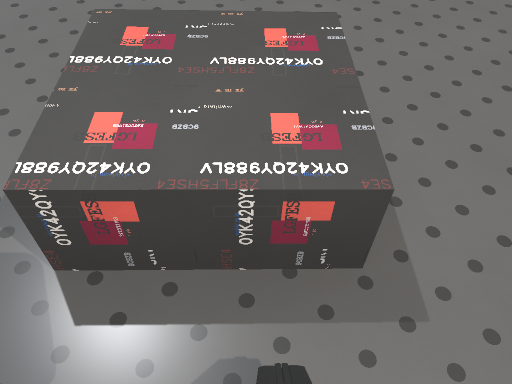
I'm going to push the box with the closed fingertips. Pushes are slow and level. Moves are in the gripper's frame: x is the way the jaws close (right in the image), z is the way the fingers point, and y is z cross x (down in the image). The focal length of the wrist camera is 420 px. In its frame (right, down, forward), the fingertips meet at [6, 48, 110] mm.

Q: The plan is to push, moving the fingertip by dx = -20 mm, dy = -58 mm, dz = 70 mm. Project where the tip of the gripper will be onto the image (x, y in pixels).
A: [219, 143]

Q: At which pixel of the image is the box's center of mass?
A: [213, 124]

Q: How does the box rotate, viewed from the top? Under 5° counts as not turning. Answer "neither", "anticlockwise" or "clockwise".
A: neither

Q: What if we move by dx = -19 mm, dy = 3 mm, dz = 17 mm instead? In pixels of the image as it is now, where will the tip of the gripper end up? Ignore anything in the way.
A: [212, 354]
